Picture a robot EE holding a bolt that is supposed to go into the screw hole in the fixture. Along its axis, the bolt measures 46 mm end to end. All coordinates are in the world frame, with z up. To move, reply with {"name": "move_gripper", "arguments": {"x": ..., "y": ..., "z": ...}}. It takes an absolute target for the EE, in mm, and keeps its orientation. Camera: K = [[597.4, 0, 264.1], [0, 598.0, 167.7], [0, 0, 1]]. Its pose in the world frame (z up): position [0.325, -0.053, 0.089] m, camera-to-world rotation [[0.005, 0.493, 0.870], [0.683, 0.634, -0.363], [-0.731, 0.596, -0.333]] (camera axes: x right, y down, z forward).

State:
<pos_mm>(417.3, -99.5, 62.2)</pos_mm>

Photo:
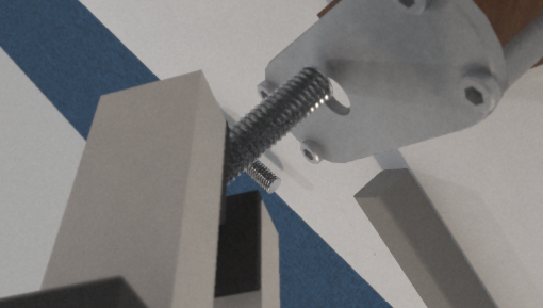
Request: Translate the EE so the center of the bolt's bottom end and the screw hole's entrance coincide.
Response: {"name": "move_gripper", "arguments": {"x": 421.8, "y": -97.1, "z": 60.2}}
